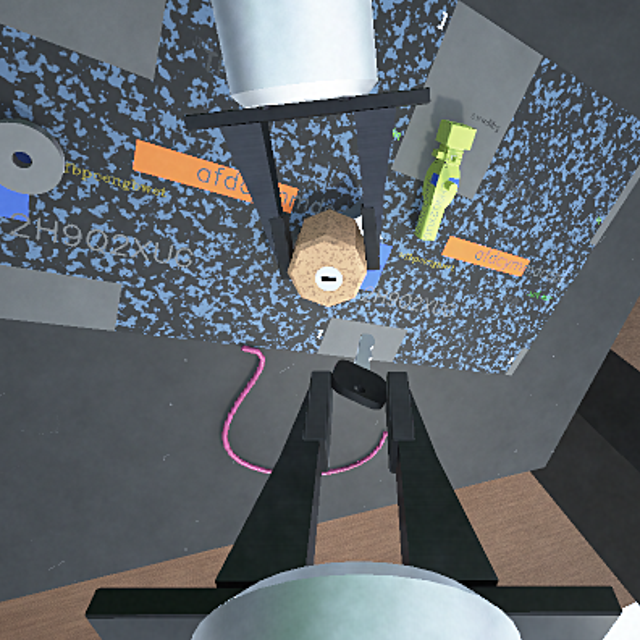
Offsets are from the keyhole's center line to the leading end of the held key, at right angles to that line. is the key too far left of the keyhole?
no
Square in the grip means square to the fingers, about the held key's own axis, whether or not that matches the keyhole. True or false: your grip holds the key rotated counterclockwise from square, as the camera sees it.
False
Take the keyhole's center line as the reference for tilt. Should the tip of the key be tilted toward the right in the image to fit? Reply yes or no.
no
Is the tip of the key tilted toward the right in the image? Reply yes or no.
yes
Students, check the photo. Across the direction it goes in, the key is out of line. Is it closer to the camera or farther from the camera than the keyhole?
Farther
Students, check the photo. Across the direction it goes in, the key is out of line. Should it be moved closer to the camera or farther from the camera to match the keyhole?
Closer
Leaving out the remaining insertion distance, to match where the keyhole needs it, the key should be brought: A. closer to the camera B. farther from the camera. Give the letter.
A
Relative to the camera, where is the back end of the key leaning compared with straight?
Toward the camera
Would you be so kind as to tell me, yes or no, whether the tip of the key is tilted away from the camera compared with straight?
Yes
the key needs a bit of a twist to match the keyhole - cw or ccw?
ccw
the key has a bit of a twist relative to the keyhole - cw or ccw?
cw
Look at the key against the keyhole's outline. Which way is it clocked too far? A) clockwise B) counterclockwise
A
